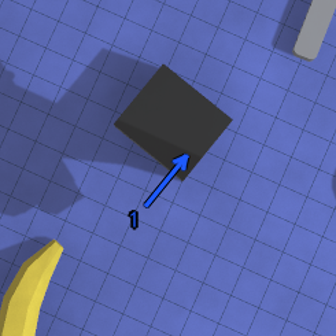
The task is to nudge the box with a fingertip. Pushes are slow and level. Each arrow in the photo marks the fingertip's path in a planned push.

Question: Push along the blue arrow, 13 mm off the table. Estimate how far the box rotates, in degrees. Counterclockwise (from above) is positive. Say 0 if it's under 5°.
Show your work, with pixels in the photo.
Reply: The push goes from [146, 205] to [185, 156].
In the photo, it goes mostly up.
The center of mass is at [173, 123].
The push's line passes right of the center of mass.
Pushing up, right of the center of mass, turns it counterclockwise.
Answer: 22
